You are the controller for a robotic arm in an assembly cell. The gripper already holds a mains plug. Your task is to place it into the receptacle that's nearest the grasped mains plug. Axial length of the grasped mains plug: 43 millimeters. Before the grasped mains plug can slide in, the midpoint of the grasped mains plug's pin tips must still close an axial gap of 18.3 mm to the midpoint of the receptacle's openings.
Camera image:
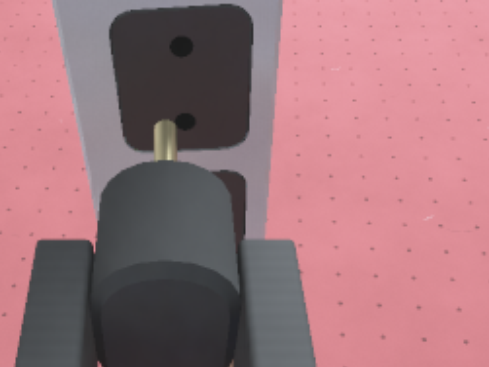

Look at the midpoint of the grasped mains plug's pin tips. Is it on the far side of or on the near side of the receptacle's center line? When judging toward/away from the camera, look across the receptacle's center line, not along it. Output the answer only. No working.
far side
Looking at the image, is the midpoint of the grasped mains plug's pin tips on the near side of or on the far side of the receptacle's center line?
far side
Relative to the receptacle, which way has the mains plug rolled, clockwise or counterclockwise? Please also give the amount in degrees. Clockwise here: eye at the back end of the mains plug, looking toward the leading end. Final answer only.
clockwise, 4 degrees
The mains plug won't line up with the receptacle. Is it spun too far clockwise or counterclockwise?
It's spun 4° too far clockwise.
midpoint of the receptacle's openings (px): (183, 86)
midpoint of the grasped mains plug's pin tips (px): (165, 164)
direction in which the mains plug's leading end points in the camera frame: [0.00, -0.75, 0.66]
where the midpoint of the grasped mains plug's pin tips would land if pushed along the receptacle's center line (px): (165, 110)
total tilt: 0 degrees
